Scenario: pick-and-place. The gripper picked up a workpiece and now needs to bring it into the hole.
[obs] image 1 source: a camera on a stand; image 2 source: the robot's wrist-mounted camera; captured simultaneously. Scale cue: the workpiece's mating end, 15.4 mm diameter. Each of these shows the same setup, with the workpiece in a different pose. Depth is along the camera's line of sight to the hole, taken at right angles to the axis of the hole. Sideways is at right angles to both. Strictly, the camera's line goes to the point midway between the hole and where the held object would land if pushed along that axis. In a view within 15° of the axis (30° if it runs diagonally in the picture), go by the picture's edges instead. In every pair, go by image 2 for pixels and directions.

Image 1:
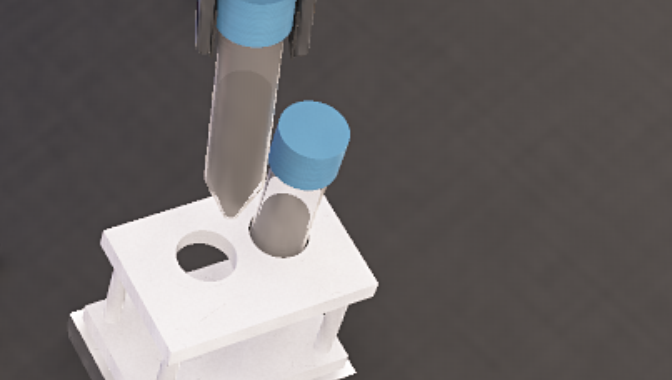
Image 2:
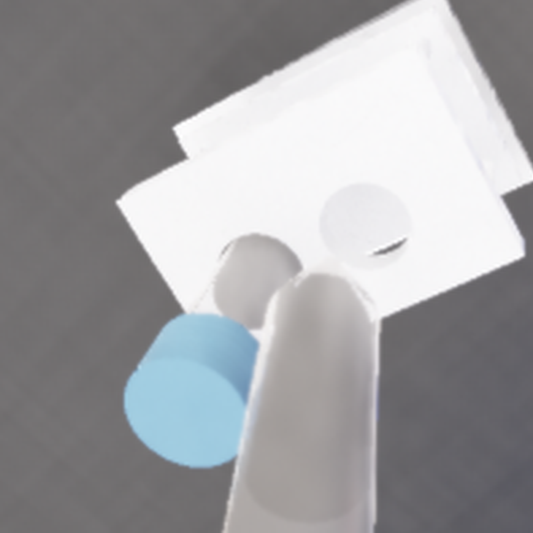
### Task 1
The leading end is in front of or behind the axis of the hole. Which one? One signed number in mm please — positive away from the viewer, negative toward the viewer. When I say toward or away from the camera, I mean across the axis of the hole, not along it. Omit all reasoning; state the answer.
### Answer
-3.1
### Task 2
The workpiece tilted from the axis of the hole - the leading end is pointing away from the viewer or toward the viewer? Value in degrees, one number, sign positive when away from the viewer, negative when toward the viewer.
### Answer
-4
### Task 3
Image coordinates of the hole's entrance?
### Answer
(365, 227)
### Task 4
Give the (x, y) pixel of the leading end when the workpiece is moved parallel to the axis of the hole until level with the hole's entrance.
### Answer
(354, 205)

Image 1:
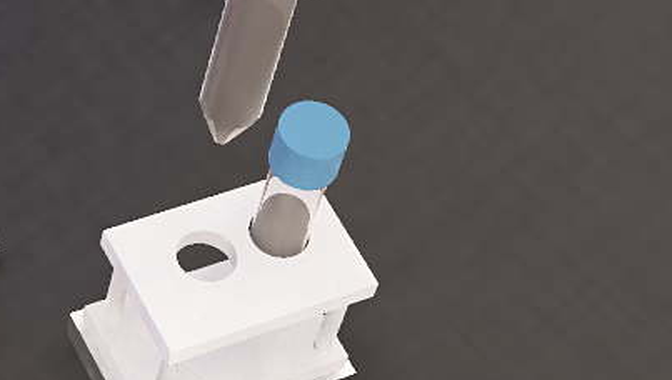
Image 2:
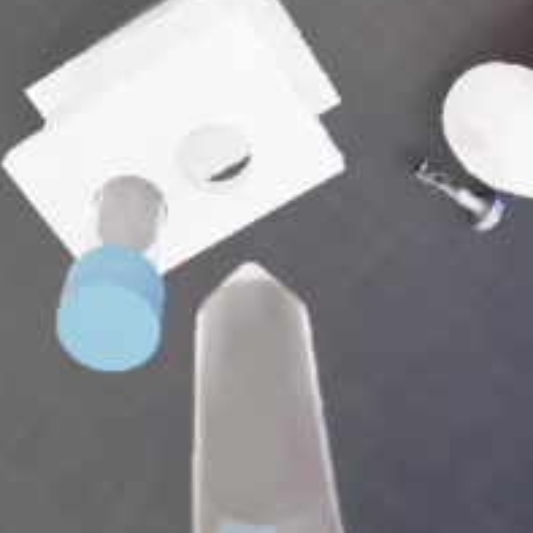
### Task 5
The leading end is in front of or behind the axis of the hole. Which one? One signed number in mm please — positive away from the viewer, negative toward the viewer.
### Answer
-8.8
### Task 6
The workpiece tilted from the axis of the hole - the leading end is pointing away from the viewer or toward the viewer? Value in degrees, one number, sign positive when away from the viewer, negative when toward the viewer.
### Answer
0
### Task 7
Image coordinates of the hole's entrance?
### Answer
(214, 159)
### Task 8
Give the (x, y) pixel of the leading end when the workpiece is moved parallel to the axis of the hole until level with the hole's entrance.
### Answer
(244, 121)

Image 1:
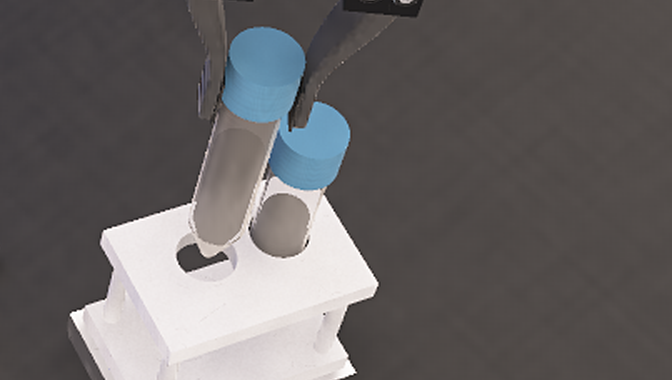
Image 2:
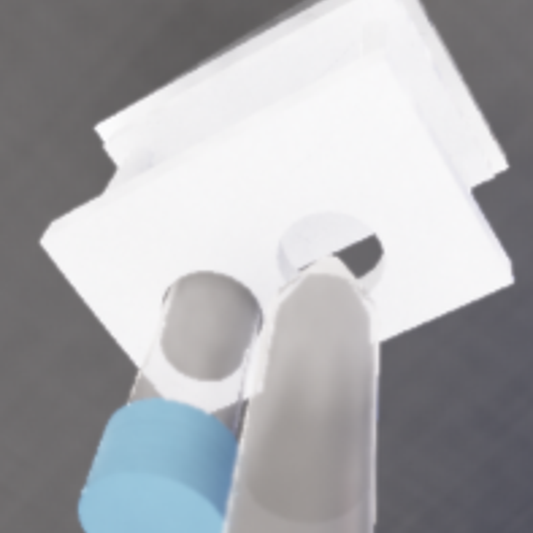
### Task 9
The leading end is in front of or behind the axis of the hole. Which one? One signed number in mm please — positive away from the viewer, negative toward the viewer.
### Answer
0.0
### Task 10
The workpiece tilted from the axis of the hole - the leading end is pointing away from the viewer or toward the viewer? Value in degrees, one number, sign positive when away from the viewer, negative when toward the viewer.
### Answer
0
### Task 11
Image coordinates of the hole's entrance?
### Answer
(330, 259)
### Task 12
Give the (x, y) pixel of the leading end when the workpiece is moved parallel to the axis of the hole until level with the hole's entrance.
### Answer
(330, 259)

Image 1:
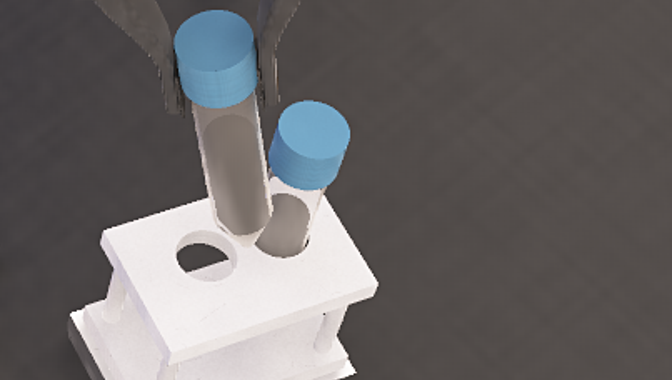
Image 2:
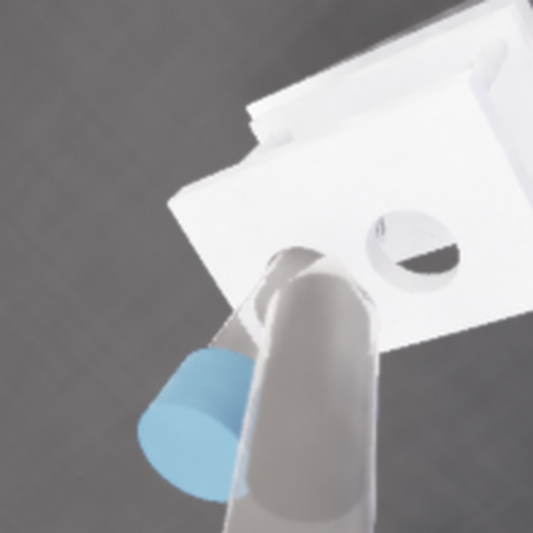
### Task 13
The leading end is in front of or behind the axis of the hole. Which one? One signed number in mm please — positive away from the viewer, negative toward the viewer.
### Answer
-3.3
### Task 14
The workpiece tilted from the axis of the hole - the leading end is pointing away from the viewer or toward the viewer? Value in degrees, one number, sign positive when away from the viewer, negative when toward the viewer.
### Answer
8
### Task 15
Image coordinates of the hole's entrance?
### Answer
(412, 252)
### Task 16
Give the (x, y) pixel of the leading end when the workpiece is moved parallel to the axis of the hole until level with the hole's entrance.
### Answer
(368, 208)
